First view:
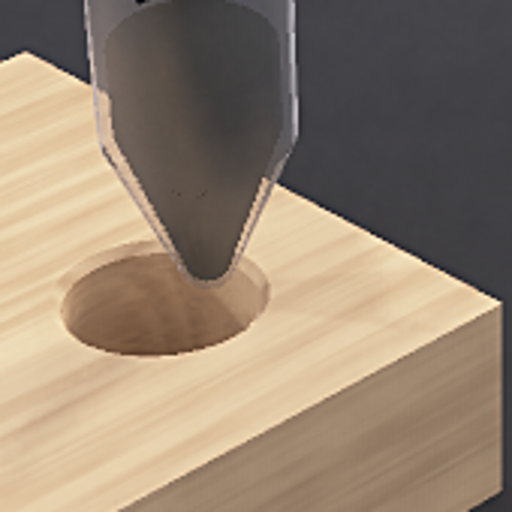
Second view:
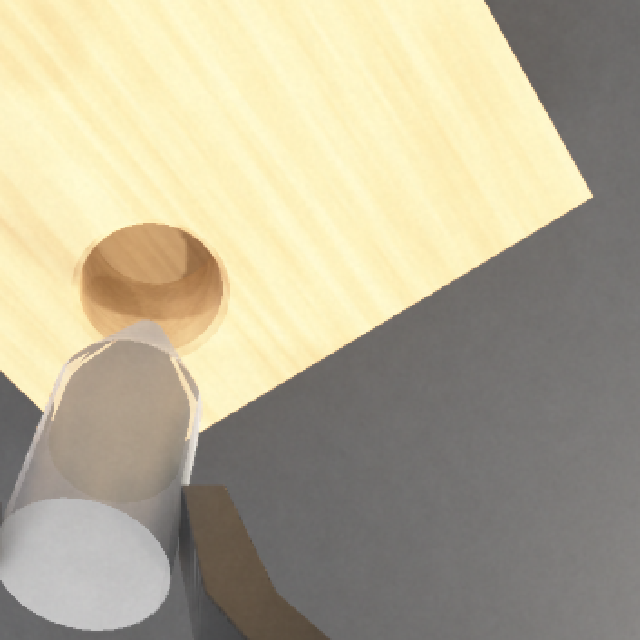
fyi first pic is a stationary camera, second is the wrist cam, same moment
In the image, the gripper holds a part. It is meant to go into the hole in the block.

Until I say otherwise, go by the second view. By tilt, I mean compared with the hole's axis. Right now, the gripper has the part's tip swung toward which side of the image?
Right
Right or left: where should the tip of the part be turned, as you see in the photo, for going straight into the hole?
left
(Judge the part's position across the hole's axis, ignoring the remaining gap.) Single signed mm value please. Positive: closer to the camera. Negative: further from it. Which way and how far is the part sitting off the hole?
-5.8
